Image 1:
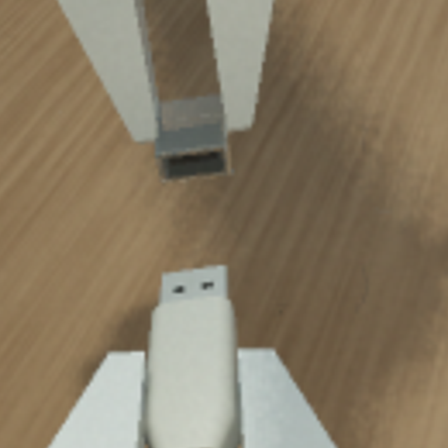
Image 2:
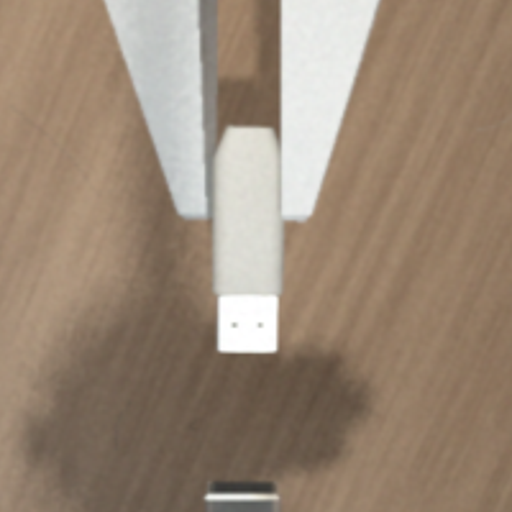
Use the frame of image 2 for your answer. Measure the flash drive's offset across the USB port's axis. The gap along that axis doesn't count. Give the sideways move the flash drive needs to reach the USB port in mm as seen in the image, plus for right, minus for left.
-1 mm
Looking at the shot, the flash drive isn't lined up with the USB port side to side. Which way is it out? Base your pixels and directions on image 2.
Right
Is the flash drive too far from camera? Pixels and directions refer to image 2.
Yes
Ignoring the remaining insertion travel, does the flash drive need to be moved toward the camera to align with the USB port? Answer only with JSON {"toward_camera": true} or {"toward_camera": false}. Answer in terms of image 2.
{"toward_camera": true}
